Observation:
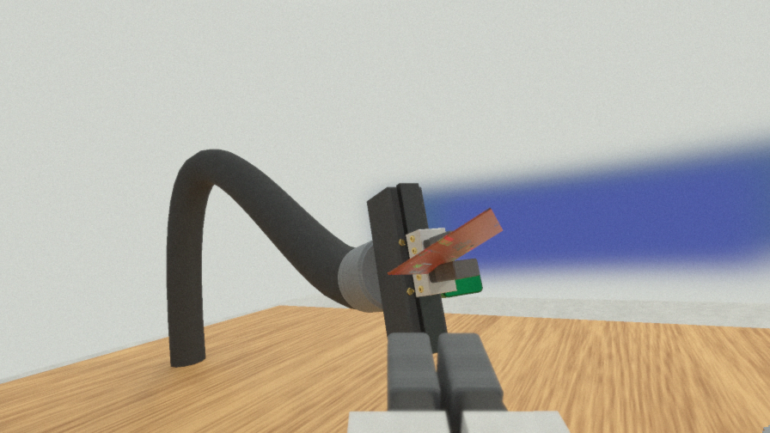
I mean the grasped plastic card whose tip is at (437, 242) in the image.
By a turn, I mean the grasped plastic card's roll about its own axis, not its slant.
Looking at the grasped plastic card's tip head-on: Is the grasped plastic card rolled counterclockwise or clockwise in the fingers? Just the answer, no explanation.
Counterclockwise
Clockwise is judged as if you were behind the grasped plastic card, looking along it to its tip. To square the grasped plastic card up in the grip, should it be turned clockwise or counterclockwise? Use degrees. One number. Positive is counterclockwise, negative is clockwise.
21
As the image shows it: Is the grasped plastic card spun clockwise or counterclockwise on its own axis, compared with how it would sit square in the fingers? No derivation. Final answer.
Counterclockwise
